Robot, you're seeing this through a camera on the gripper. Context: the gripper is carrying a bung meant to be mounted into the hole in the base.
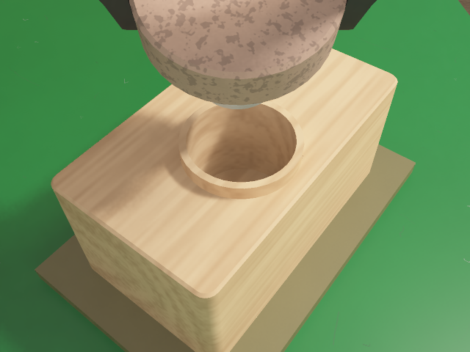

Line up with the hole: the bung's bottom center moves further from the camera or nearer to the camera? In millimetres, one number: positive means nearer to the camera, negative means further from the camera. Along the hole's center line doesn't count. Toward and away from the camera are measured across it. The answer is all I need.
5.4
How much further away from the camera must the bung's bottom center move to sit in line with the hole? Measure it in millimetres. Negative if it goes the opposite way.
-5.4
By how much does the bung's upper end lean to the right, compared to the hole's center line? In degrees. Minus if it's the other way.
1
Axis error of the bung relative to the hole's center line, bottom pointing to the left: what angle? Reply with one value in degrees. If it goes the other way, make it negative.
1
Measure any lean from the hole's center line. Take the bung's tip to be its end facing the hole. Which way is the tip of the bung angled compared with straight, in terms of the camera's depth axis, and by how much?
Away from the camera, 20°
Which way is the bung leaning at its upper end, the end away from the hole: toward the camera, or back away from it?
Toward the camera
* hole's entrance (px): [241, 138]
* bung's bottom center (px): [237, 69]
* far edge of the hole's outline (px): [240, 101]
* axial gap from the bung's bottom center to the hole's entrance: 23.3 mm
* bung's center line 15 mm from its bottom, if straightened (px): [236, 23]
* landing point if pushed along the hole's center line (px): [238, 126]
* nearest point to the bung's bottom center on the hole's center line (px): [240, 81]
